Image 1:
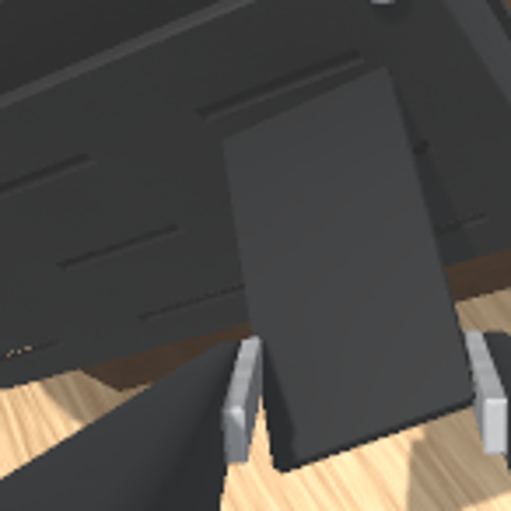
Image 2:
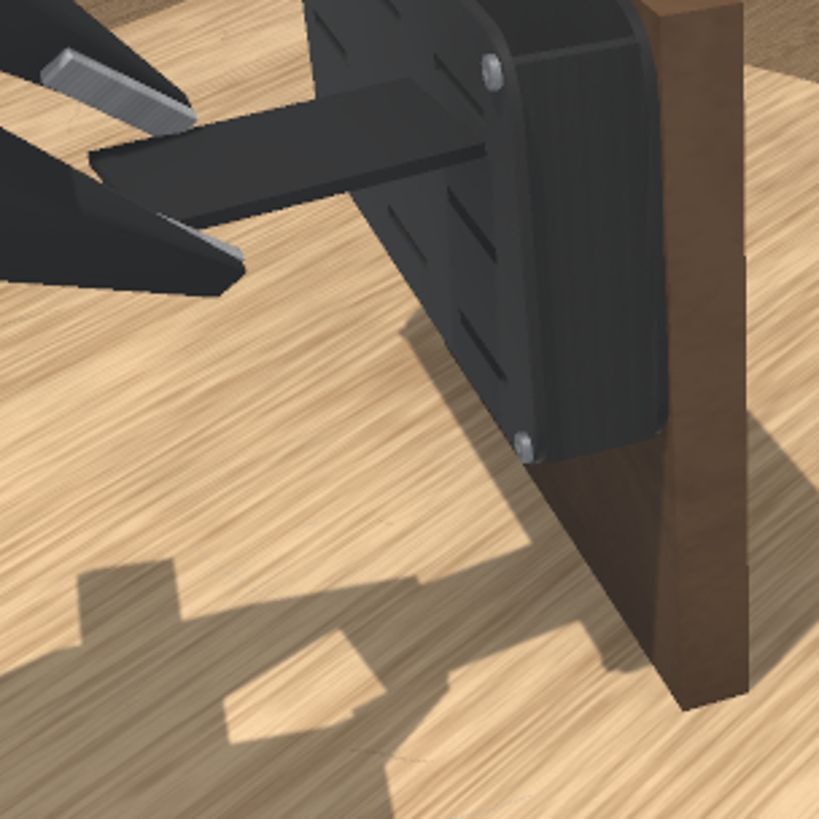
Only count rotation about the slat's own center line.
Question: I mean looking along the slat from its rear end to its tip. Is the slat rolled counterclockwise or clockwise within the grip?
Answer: Counterclockwise
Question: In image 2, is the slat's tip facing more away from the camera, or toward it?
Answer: Away
